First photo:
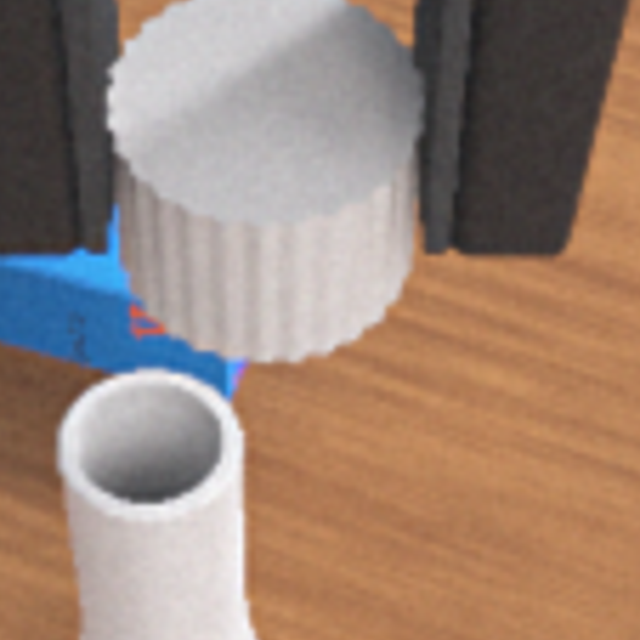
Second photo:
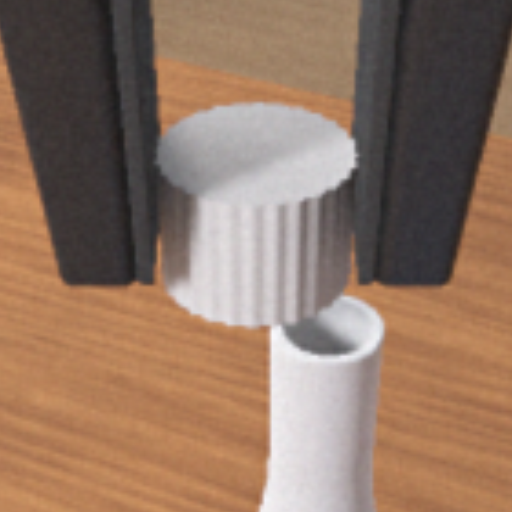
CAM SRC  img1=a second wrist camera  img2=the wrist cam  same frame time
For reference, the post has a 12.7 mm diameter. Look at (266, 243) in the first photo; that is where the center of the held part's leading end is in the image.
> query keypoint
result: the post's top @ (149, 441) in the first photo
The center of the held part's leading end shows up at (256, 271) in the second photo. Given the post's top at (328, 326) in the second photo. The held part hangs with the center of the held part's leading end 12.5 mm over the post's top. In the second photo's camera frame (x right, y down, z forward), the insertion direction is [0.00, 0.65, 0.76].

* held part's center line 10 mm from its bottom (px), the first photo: (265, 137)
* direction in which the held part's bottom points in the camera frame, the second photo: [0.00, 0.68, 0.73]
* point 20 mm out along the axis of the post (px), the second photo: (336, 169)
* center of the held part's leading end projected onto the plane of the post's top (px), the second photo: (256, 366)
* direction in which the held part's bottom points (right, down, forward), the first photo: [0.00, 0.44, 0.90]
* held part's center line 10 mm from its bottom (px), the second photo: (256, 182)

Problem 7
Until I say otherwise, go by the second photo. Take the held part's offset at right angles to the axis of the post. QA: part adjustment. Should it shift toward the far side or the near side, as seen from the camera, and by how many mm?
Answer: Far side, 7.2 mm

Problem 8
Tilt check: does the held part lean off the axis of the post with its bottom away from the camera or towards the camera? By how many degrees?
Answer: towards, 2 deg

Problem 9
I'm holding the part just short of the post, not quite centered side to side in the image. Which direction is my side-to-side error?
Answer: Leftward.

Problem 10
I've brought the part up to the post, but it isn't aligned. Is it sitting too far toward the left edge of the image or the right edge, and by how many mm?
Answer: The left edge, 7.9 mm
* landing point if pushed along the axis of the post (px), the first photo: (266, 363)
